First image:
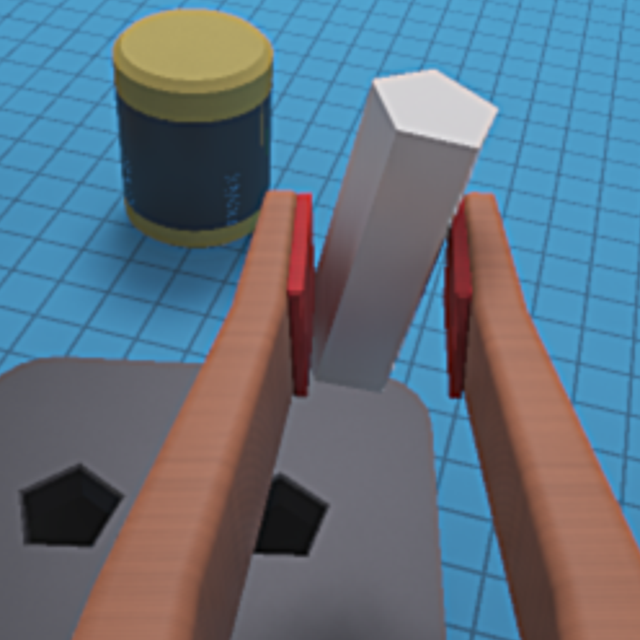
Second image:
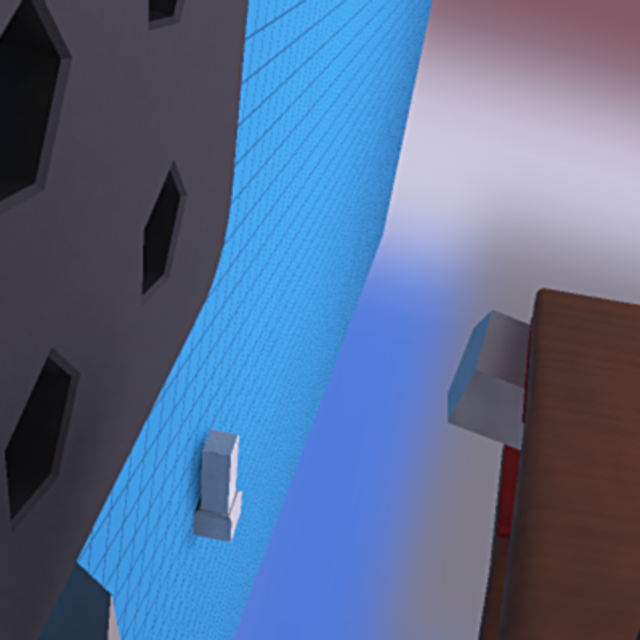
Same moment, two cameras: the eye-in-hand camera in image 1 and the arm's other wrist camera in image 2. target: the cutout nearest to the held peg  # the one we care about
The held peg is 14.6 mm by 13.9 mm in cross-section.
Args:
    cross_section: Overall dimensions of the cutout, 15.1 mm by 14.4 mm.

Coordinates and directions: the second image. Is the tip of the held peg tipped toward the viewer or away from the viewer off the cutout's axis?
Toward
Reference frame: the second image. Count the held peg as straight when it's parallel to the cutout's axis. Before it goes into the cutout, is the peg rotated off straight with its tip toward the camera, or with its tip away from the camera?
It's rotated with its tip toward the camera.
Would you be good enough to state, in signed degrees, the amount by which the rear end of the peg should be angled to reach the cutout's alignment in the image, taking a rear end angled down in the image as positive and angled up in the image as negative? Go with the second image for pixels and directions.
-8°
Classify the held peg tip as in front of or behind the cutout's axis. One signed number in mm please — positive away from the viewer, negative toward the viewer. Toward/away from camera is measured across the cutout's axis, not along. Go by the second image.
5.9
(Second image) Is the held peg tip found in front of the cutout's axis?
No
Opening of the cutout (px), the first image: (277, 516)
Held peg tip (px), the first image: (349, 352)
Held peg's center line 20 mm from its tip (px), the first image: (388, 242)
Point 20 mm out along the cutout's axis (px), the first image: (280, 431)
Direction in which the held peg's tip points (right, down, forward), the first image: [-0.25, 0.74, 0.63]
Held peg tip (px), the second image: (467, 364)
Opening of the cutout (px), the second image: (163, 234)
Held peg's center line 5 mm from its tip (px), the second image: (504, 379)
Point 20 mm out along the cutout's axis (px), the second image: (343, 277)
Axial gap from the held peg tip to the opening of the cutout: 36.2 mm
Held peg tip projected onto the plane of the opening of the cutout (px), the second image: (162, 293)
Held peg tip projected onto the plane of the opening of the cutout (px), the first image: (334, 516)
